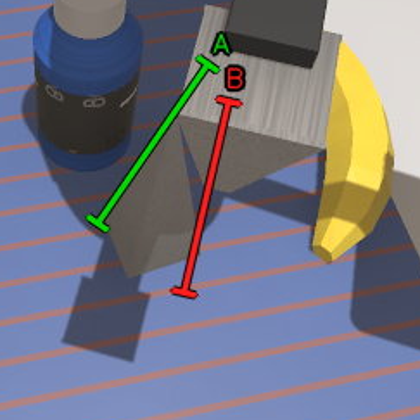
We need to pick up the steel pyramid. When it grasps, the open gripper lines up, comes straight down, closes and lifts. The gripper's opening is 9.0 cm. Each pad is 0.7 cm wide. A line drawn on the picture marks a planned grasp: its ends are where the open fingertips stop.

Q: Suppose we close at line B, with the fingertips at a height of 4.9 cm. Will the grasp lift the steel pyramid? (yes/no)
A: no
